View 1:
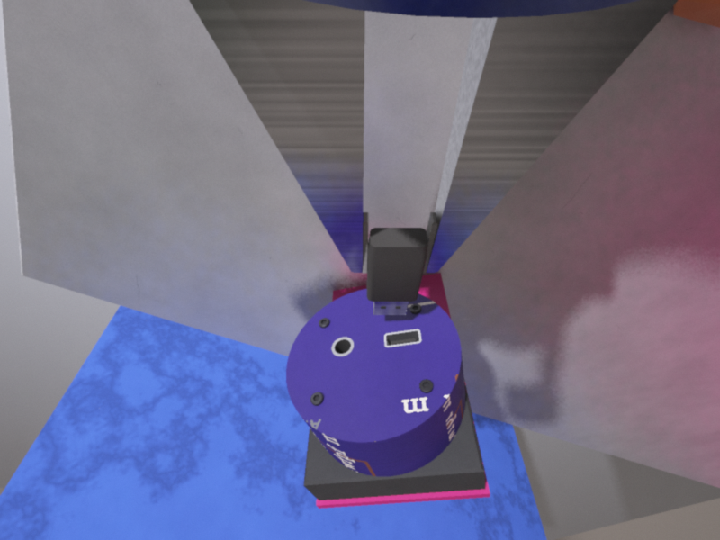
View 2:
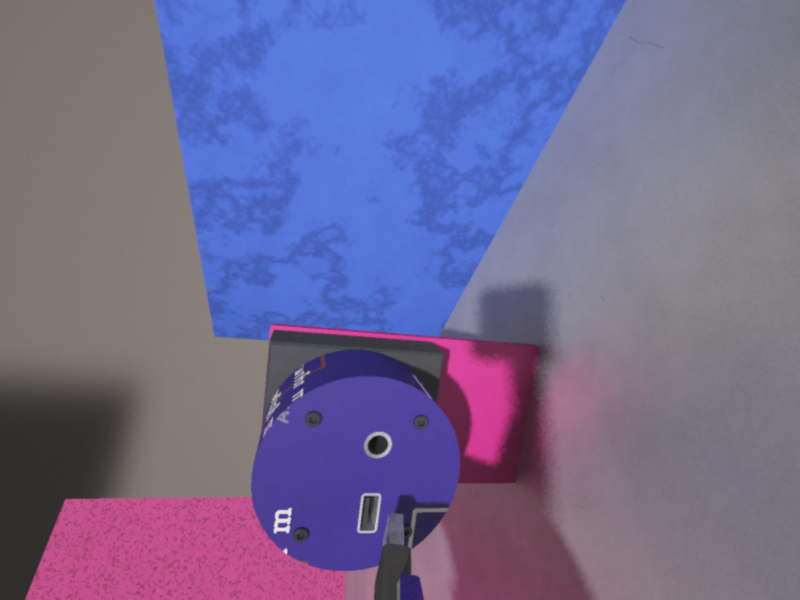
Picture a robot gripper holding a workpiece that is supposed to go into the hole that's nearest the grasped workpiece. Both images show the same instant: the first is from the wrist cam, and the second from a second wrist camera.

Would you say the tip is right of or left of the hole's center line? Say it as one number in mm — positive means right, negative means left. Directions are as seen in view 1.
-1.9

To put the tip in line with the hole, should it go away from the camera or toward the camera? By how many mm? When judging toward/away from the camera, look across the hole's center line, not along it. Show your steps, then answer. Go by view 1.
View 1: tip at (389, 310), hole at (402, 338)
View 2: tip at (393, 527), hole at (369, 513)
Let g be the gap along the axis, d the offset away from view 1's camera, and s the offset to the right in view 1
s ≈ -1.9 mm
In view 1 it looks 11.1 mm out along the axis: 0.6 g + 0.8 d + 0.01 s = 11.1
In view 2 it looks 6.1 mm across the axis (right is positive): 0.99 d - 0.16 s = 6.1
Solving: g = 10.7 mm, d = 5.9 mm
=> 5.9 mm toward

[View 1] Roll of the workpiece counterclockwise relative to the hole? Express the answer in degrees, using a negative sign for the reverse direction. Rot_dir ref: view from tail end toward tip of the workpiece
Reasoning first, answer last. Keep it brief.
Across its tip, its midline runs from (373, 310) to (405, 310)
Matched to the hole, that would run from (373, 310) to (405, 309)
So it's rolled about 1° clockwise
=> -1

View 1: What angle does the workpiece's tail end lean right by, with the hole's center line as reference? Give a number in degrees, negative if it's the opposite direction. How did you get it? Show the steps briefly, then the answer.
Tip at (389, 310)
30 mm back along its center line: (395, 260)
If it were straight, that would be at (372, 250)
The difference has a component of 19.3 px right
At about 3.18 px/mm, that's 19.3 / 3.18 = 6.1 mm
Its tail end leans asin(6.1 / 30) = 12° that way, so its tip points left
=> 12

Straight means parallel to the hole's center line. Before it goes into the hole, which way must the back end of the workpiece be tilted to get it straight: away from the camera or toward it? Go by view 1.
The back end must be tilted 12° away from the camera.

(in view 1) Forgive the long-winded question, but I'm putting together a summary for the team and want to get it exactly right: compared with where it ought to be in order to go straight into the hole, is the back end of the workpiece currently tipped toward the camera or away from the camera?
Toward
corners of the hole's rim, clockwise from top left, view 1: (386, 335), (418, 330), (419, 341), (386, 345)
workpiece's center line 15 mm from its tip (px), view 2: (392, 575)
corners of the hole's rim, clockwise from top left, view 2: (363, 495), (379, 495), (374, 530), (359, 531)
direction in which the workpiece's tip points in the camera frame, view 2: [0.00, -0.35, 0.94]
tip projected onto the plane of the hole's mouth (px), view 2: (386, 505)
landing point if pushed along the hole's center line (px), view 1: (394, 327)

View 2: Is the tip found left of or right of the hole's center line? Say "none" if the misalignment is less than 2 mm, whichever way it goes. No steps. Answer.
right

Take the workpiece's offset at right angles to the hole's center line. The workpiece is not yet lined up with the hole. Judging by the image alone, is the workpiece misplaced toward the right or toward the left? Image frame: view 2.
Toward the right
